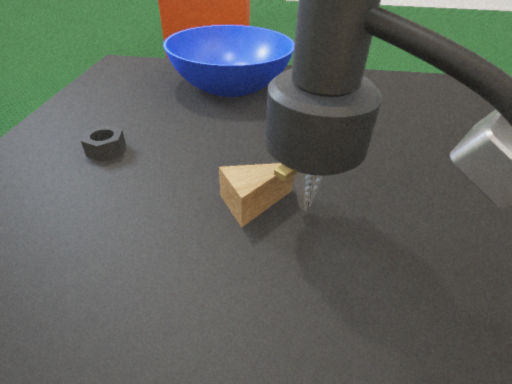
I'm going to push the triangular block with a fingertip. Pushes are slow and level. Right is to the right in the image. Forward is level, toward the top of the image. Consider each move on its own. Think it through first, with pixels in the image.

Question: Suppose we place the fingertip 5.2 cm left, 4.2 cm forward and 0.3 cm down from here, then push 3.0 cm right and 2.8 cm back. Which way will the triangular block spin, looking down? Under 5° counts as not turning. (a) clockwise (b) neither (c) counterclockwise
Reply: Center of mass: (252, 189)
Path: (248, 179) to (279, 198)
Looking along the push, its line passes 1.9 cm left of the center of mass.
Pushing on the left turns it clockwise.
Answer: a

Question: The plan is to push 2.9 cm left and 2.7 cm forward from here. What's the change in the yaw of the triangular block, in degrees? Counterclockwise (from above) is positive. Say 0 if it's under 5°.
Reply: Center of mass: (252, 189)
Path: (304, 206) to (271, 187)
Looking along the push, its line passes 2.4 cm right of the center of mass.
Pushing on the right turns it counterclockwise.
Answer: 24
